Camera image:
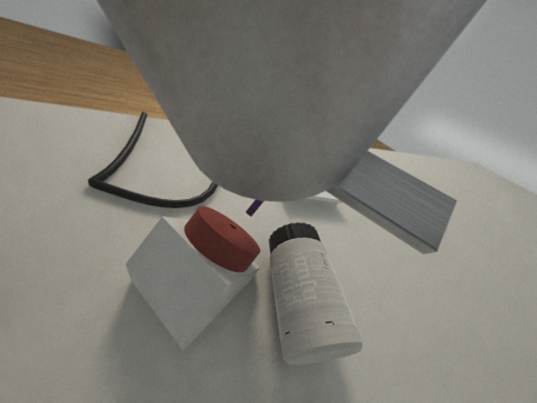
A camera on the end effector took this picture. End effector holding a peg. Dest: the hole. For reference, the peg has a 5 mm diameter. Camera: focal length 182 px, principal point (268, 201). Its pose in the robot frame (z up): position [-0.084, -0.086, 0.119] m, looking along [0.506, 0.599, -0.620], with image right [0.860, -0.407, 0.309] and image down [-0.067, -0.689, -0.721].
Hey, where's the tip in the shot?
(248, 214)
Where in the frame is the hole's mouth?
(232, 226)
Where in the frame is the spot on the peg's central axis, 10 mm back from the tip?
(258, 202)
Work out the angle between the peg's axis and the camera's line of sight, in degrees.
83
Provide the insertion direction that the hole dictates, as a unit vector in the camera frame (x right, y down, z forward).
[-0.61, 0.79, 0.00]
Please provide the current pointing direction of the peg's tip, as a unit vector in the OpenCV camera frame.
[-0.63, 0.77, 0.00]
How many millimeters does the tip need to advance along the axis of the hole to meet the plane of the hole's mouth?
11.5 mm
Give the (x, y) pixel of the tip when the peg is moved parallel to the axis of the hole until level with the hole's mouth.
(237, 228)
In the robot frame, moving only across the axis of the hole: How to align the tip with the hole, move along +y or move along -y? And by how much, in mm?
0.3 mm +y
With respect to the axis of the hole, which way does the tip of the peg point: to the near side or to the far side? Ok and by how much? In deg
Hard to tell from this view: probably between 13° to the near side and 17° to the far side. A closer look or another angle would help.
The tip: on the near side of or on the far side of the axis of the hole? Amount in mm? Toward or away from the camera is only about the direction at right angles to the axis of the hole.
Can't tell exactly from this view: somewhere between 0.0 mm and 12.0 mm to the far side. A closer look or another angle would help.
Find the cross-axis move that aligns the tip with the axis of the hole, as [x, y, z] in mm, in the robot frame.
[-3.2, 0.3, 2.3]
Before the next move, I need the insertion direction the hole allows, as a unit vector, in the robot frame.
[-0.58, -0.30, -0.76]
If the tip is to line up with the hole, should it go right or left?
left
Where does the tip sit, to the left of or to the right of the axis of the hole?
right
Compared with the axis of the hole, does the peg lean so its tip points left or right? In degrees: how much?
2° left
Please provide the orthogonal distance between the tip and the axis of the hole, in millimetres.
4.0
